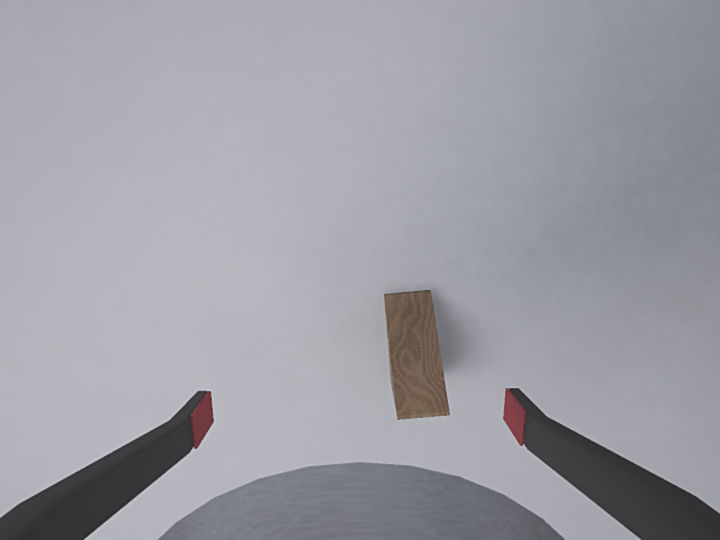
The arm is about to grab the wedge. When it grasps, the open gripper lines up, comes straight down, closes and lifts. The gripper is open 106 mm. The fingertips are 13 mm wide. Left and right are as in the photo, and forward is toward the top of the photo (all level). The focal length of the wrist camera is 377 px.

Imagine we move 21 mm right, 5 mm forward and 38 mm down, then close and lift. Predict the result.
The fingers miss it, and close on air.

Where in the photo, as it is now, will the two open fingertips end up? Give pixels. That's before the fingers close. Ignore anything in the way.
[288, 350] and [518, 349]

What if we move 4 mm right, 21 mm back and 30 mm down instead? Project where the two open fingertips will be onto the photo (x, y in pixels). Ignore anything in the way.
[250, 412] and [484, 409]
